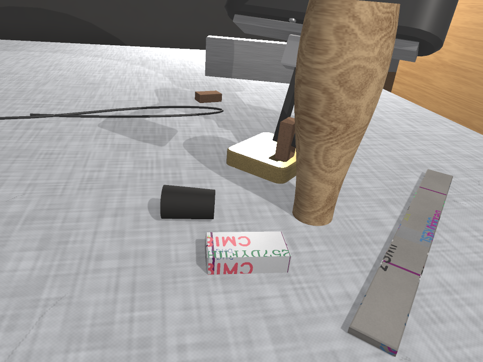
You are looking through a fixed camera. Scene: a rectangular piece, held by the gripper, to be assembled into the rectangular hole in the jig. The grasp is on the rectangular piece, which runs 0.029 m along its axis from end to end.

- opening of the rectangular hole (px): [281, 157]
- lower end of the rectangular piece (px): [284, 157]
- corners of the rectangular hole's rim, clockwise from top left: [267, 158], [280, 151], [294, 155], [282, 163]
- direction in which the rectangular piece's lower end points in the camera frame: [-0.10, 0.88, 0.46]
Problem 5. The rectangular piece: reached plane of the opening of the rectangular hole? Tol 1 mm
yes
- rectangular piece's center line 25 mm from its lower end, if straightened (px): [289, 125]
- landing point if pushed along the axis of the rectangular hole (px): [284, 157]
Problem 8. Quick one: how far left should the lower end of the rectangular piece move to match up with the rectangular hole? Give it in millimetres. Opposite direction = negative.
+2.4
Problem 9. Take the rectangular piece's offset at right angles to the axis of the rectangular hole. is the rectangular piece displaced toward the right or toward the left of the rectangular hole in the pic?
toward the right
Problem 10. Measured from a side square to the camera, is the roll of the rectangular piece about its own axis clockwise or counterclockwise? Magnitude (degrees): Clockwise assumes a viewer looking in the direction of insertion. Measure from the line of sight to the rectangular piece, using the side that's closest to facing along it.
clockwise, 19°
